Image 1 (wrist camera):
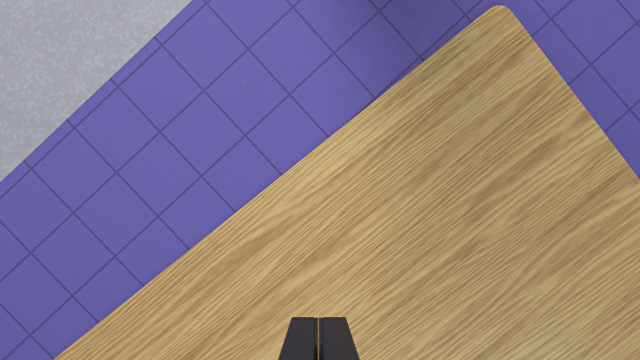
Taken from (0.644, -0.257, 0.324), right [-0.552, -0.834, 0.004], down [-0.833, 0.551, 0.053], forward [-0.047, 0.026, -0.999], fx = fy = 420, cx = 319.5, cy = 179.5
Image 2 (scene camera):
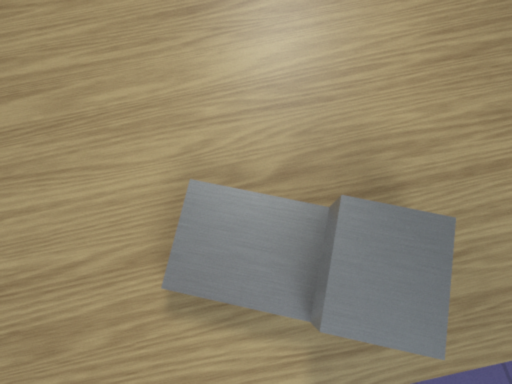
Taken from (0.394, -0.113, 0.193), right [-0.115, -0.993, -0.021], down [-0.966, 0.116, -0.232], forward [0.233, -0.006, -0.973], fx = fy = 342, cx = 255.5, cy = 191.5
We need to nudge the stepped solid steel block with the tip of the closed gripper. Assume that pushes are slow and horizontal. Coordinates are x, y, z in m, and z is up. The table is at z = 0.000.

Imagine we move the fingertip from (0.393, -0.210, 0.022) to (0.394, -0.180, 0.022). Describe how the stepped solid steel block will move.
It slides along with almost no turn.
